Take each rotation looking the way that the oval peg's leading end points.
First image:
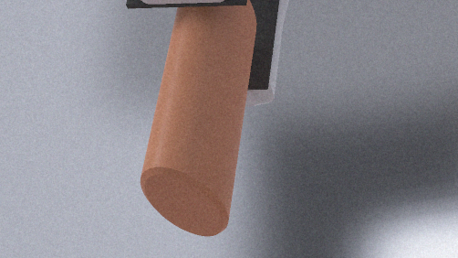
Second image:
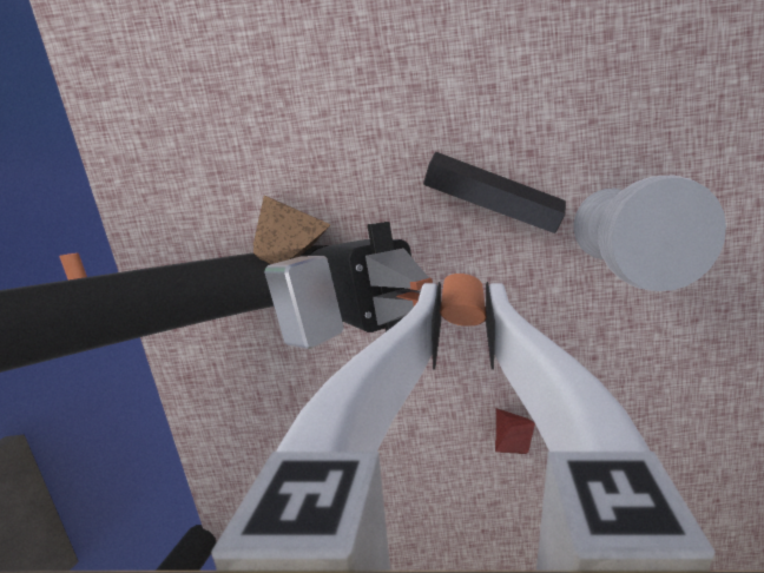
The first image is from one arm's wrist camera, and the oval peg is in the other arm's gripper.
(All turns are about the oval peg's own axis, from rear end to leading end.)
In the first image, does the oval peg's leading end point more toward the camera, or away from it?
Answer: Toward
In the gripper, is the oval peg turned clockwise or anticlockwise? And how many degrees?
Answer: Clockwise, 9°
